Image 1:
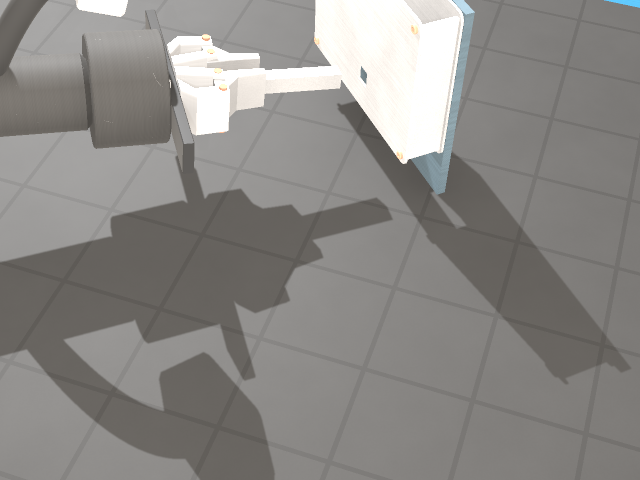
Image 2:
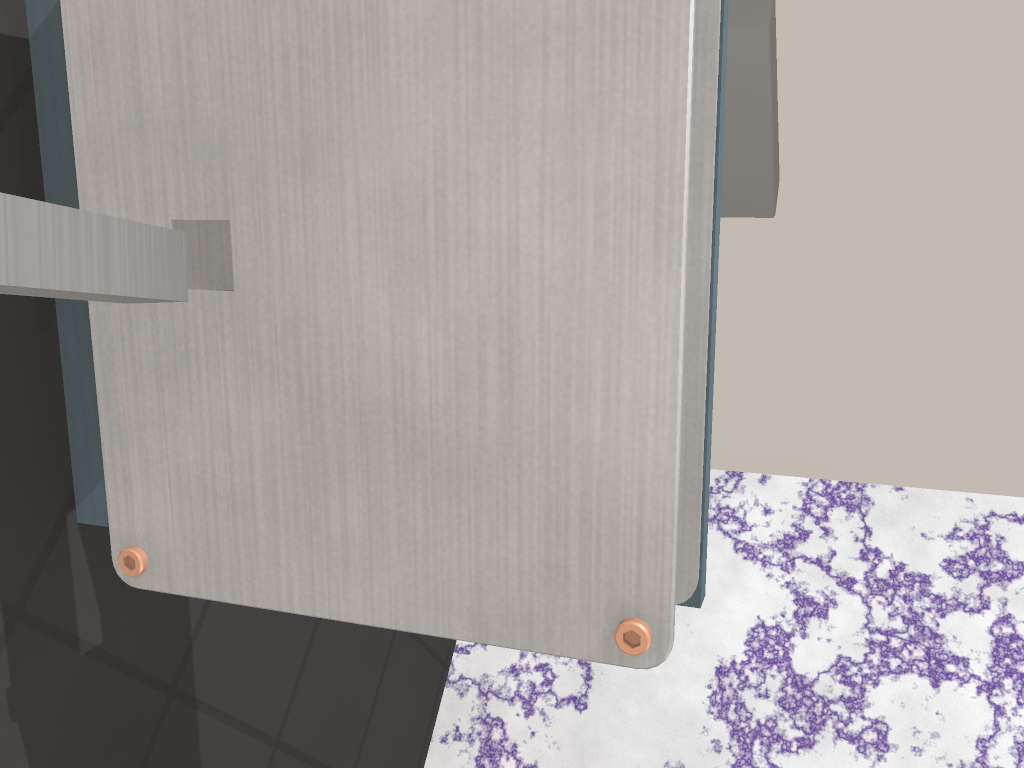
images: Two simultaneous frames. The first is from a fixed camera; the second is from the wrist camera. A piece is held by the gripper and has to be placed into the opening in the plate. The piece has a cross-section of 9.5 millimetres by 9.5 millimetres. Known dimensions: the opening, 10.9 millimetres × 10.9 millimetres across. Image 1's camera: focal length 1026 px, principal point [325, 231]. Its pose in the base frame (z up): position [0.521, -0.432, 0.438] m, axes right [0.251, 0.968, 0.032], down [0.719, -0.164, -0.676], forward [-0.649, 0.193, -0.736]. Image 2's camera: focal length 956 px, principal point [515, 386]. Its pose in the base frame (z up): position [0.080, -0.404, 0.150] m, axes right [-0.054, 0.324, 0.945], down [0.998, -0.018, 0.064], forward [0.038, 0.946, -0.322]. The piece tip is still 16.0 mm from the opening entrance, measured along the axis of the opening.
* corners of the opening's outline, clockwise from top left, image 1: [358, 62], [367, 73], [365, 88], [357, 77]
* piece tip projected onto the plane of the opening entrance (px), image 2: [226, 260]
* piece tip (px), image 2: [156, 268]
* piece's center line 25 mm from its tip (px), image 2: [25, 249]
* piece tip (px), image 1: [338, 76]
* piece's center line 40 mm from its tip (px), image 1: [271, 81]
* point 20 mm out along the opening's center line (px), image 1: [331, 83]
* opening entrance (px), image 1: [362, 75]
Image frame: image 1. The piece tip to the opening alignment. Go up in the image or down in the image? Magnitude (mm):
down, 2.8 mm
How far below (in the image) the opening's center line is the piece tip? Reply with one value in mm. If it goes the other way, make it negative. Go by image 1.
-2.8
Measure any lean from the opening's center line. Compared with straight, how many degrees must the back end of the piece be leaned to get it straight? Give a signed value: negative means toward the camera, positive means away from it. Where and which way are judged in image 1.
-3.3°
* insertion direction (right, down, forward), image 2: [0.33, -0.19, 0.93]
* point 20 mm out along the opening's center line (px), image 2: [109, 264]
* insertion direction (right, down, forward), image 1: [0.91, -0.29, 0.30]
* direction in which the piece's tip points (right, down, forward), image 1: [0.96, -0.11, 0.27]
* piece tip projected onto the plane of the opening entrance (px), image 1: [363, 70]
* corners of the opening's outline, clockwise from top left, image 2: [170, 219], [229, 220], [234, 291], [176, 289]
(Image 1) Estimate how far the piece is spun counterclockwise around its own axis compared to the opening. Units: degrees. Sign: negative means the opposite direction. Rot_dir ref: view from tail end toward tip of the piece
3.5
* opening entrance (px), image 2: [202, 255]
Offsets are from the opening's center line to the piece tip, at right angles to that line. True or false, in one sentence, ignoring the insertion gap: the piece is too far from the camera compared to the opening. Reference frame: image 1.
False, it is not too far from the camera.
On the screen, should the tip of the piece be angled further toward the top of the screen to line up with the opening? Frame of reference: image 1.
Yes
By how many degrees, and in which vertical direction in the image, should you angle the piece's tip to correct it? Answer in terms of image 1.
10.4° up
